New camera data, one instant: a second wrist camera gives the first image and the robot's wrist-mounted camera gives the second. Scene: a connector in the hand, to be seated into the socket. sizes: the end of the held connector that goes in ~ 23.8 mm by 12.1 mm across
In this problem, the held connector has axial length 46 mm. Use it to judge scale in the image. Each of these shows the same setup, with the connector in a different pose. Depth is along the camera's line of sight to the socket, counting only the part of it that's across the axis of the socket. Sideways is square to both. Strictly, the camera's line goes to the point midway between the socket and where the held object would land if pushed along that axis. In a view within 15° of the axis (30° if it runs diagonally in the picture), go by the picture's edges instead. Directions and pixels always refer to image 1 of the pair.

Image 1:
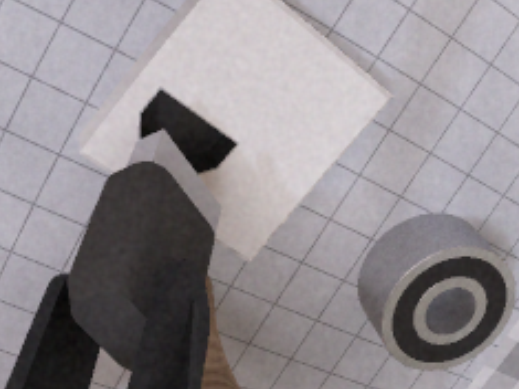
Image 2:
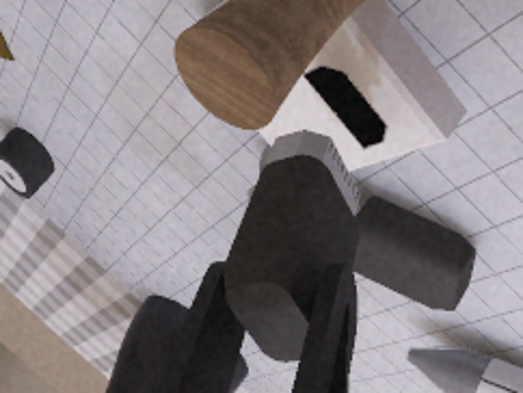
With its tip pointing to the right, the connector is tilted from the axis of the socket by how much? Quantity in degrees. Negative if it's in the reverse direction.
22

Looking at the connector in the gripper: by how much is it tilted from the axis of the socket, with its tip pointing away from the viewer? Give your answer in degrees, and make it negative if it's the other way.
-9

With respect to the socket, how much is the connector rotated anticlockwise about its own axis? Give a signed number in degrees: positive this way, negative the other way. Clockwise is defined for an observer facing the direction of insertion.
-18

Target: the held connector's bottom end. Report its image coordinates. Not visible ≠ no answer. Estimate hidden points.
[171, 177]

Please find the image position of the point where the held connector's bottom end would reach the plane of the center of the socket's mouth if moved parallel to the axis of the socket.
[160, 142]

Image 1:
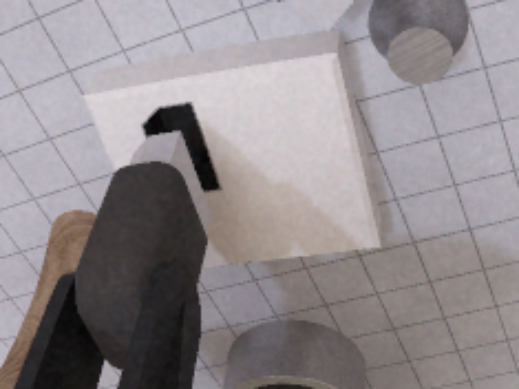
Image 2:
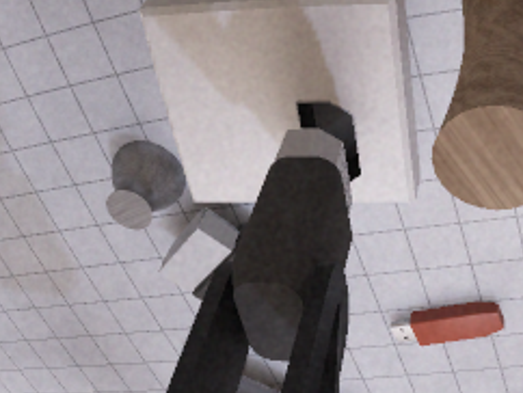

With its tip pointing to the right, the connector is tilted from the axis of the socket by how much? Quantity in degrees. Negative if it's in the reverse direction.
0

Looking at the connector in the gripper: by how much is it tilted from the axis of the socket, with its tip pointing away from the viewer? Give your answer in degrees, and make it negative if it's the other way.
0

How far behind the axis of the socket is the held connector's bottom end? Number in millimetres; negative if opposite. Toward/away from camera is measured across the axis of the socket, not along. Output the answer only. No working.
0.0

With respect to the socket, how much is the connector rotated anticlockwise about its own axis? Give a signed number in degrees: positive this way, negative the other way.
0

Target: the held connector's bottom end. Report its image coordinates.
[171, 177]

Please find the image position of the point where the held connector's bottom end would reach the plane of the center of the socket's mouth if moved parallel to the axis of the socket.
[180, 151]
